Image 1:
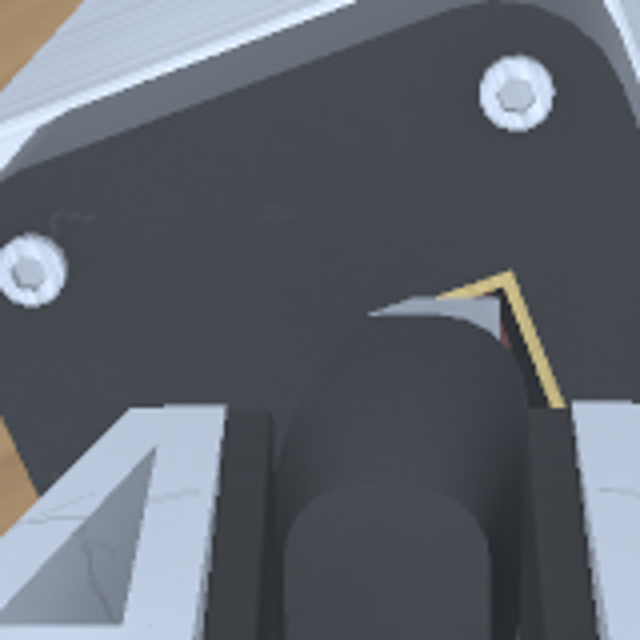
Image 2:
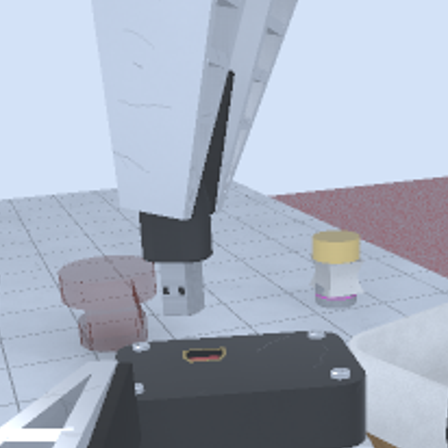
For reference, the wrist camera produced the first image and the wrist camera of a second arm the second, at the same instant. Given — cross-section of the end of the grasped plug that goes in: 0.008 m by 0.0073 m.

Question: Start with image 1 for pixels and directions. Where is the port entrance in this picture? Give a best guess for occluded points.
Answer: x=466, y=373
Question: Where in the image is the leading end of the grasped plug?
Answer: x=429, y=368
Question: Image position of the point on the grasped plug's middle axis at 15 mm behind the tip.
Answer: x=410, y=477
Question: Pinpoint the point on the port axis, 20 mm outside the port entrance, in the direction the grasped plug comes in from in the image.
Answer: x=448, y=512
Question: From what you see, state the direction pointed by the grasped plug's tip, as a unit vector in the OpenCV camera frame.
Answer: [0.08, -0.32, 0.94]
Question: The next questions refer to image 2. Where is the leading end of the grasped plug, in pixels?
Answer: x=182, y=312
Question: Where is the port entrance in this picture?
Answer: x=204, y=355
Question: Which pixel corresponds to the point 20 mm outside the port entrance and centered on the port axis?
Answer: x=198, y=267
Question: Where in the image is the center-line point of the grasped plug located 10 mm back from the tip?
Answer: x=178, y=267
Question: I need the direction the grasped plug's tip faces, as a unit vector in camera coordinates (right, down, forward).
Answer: [0.04, 0.96, 0.28]
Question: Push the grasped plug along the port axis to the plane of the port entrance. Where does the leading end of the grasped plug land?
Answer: x=185, y=356
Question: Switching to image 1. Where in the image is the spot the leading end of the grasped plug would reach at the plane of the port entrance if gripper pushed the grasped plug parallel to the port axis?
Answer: x=440, y=306
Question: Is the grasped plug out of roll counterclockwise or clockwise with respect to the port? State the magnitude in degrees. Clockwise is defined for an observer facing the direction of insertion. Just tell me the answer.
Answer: 21° clockwise
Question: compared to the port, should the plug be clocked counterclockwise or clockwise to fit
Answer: counterclockwise
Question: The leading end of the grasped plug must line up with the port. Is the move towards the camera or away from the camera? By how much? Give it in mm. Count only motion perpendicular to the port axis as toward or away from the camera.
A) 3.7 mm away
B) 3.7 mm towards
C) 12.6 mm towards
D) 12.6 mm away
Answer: A
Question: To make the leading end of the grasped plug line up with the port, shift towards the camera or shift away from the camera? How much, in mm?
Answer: 3.7 mm away
